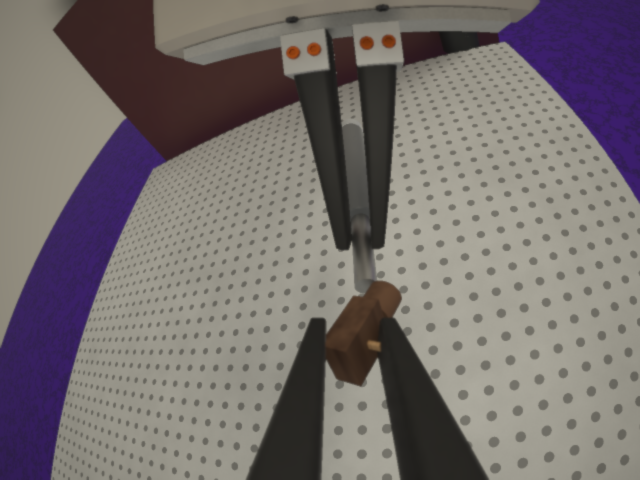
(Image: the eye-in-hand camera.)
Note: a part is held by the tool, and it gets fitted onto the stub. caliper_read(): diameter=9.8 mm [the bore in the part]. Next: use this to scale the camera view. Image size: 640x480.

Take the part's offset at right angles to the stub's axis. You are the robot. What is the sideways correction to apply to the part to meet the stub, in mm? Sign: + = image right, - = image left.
-7.3 mm

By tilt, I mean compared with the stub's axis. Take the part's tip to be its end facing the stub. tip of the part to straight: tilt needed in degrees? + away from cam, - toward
-8°

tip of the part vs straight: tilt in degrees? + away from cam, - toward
+8°

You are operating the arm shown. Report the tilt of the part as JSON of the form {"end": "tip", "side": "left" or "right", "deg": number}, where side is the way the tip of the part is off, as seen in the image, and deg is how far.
{"end": "tip", "side": "right", "deg": 28}

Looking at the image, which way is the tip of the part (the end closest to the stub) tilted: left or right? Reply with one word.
right

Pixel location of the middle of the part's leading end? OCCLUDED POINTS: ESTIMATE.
[385, 293]

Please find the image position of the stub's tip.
[366, 286]

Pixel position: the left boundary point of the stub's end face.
[354, 287]

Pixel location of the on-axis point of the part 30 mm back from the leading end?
[348, 353]

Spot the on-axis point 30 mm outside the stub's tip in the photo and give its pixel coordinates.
[371, 355]

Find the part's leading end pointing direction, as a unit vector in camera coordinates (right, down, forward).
[0.52, -0.56, 0.65]

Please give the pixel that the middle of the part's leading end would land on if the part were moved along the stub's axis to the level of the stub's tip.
[384, 283]
